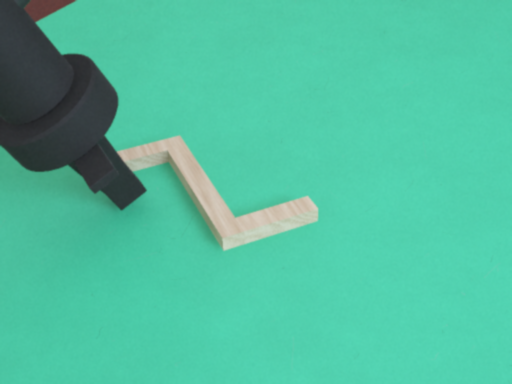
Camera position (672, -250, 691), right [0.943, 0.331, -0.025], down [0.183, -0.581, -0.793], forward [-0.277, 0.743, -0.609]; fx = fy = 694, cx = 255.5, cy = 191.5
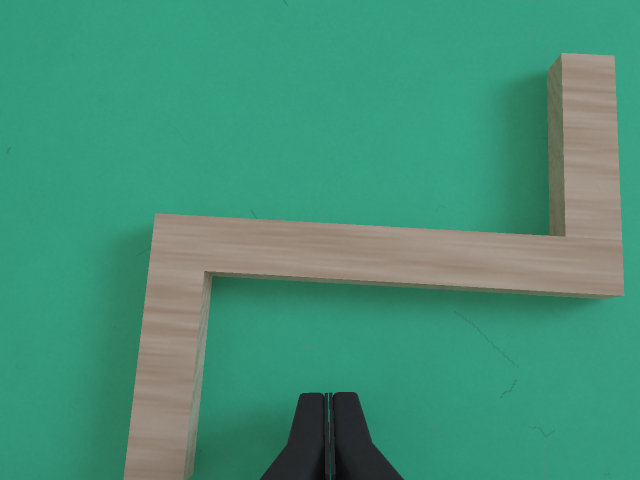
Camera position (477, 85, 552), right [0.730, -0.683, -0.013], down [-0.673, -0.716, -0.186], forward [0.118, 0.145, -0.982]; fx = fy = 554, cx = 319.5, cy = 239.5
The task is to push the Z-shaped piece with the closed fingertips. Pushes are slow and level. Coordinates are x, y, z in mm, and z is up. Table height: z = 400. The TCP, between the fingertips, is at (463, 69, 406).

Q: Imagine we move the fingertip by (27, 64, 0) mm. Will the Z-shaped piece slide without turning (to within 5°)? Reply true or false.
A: false

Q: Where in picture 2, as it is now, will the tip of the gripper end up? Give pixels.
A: (241, 180)
